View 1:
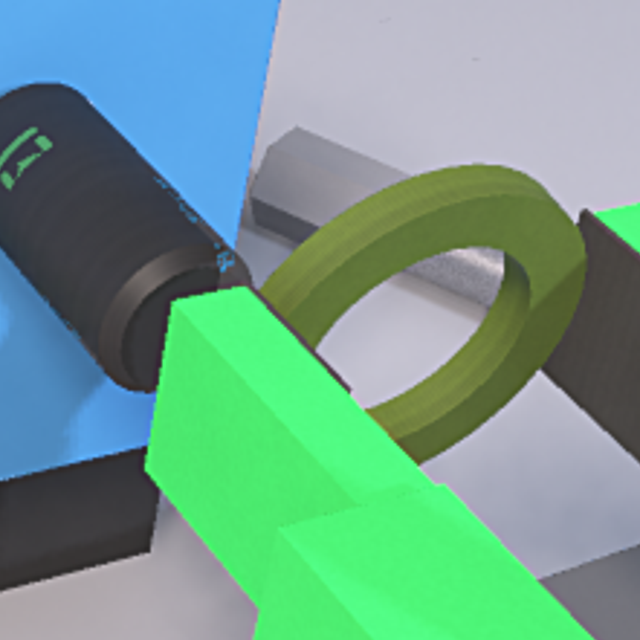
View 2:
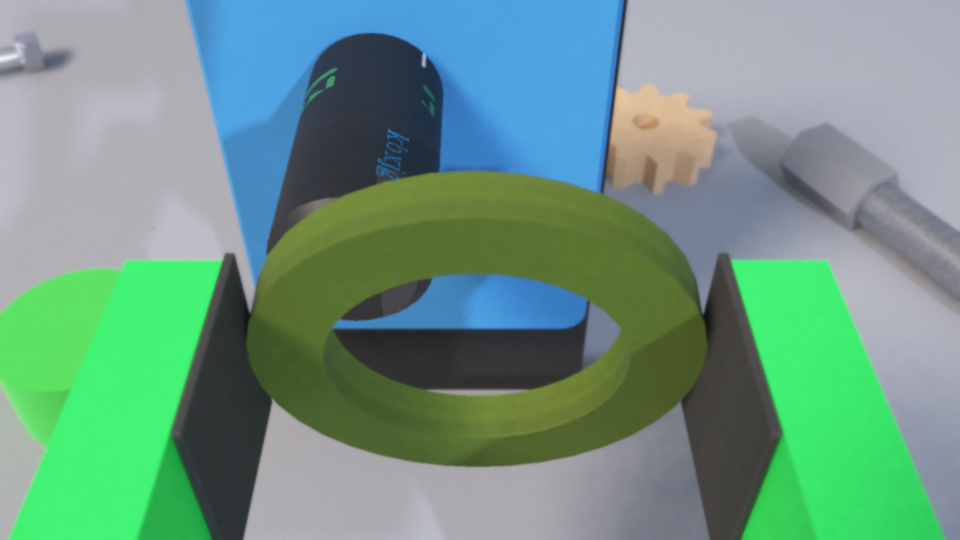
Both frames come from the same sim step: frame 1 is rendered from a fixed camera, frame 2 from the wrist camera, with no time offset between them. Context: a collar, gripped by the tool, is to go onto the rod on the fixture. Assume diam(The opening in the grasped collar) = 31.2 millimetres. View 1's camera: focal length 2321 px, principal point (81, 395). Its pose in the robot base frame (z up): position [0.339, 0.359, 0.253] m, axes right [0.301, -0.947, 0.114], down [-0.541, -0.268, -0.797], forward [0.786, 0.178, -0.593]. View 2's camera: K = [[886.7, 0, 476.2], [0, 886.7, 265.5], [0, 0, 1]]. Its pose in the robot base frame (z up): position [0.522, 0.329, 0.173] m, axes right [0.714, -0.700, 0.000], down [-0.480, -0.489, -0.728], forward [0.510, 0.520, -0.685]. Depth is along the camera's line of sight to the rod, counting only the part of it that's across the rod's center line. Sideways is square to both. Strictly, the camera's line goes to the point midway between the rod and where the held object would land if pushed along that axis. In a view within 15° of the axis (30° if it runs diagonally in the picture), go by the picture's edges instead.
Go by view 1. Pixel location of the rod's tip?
(184, 328)

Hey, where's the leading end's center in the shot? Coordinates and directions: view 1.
(389, 318)

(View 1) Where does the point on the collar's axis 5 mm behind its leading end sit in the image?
(412, 347)

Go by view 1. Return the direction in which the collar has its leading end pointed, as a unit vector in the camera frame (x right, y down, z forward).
[-0.44, -0.68, 0.58]

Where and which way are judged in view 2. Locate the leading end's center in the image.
(476, 321)

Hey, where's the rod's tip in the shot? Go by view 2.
(349, 273)

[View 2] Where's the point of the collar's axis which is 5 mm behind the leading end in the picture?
(476, 361)

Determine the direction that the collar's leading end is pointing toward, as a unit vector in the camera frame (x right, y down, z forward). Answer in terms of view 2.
[0.00, -0.79, 0.62]

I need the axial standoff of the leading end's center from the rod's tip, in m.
0.0173 m

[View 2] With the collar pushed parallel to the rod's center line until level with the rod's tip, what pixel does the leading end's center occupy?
(476, 216)

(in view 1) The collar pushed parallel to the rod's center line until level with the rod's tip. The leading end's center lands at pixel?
(310, 240)

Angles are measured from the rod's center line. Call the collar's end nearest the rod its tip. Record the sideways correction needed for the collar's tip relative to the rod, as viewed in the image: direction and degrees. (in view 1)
Left, 6°

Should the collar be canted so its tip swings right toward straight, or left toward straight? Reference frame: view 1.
Left

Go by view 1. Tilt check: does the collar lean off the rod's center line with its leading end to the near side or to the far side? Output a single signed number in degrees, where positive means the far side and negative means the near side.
-6

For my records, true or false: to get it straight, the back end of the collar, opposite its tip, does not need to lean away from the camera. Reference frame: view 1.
True

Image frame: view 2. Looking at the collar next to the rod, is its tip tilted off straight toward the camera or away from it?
Its tip is tilted off toward the camera.
